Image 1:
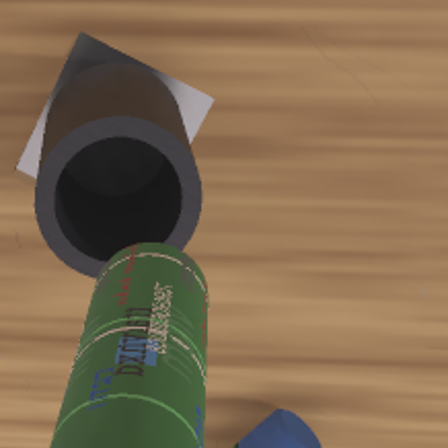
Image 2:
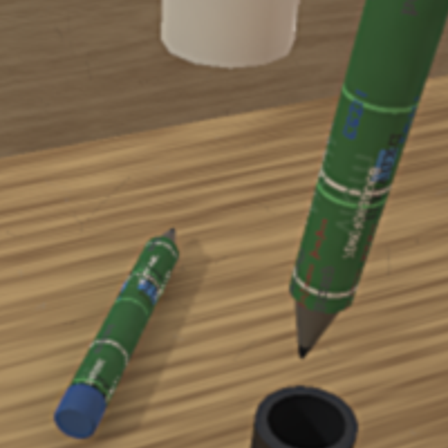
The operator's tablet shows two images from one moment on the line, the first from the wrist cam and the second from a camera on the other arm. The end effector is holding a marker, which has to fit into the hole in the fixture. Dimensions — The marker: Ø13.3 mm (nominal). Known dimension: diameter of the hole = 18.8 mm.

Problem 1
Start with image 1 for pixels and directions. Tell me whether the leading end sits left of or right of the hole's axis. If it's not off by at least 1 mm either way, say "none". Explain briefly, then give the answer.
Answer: Leading end at [157, 252], hole at [117, 201]
Gap along the axis ≈ 22.3 mm
Pushed straight in, it lands at [150, 203]
Its miss has a component of 32.1 px right
Scale that way ≈ 6.89 px/mm
Offset = 32.1 / 6.89 = 4.7 mm
Answer: right
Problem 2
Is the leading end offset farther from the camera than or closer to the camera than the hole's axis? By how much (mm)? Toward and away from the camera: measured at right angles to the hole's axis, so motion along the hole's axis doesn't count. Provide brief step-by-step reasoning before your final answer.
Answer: Image 1: leading end at [157, 252], hole at [117, 201]
Image 2: leading end at [301, 357], hole at [306, 421]
Let g be the gap along the axis, d the offset away from image 1's camera, and s the offset to the right in image 1
s ≈ 4.7 mm
In image 1 it looks 6.8 mm out along the axis: 0.28 g + 0.96 d - 0.05 s = 6.8
In image 2 it looks 13.6 mm out along the axis: 0.7 g + 0.48 d - 0.53 s = 13.6
Solving: g = 22.5 mm, d = 0.8 mm
Answer: farther, 0.8 mm
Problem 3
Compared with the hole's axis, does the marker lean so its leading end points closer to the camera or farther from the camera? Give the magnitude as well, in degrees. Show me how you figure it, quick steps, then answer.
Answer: Leading end at [157, 252]
50 mm back along its center line: [132, 417]
If it were straight, that would be at [183, 424]
The difference has a component of 11.8 px closer to the camera
At about 9.63 px/mm, that's 11.8 / 9.63 = 1.2 mm
Its tail end leans asin(1.2 / 50) = 1° that way, so its leading end points farther from the camera
Answer: farther, 1 degree
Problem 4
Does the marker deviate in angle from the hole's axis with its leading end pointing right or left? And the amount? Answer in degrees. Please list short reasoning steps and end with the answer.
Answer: Leading end at [157, 252]
50 mm back along its center line: [132, 417]
If it were straight, that would be at [183, 424]
The difference has a component of 49.9 px left
At about 10.85 px/mm, that's 49.9 / 10.85 = 4.6 mm
Its tail end leans asin(4.6 / 50) = 5° that way, so its leading end points right
Answer: right, 5 degrees
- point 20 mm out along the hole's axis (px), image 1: [120, 244]
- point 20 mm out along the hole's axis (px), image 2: [319, 359]
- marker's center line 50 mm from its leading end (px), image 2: [365, 145]
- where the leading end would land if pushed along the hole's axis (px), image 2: [288, 427]
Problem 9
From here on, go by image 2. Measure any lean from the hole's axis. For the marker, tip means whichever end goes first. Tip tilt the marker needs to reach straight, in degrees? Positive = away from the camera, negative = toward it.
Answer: +3°
